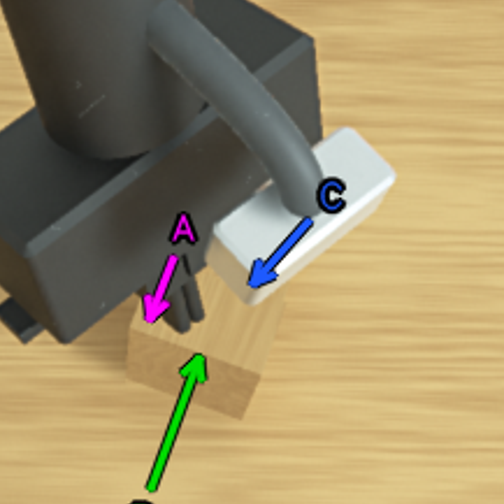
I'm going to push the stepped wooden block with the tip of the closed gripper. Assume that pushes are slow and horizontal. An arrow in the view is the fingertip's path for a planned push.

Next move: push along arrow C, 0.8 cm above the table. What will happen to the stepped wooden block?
It slides along with almost no turn.
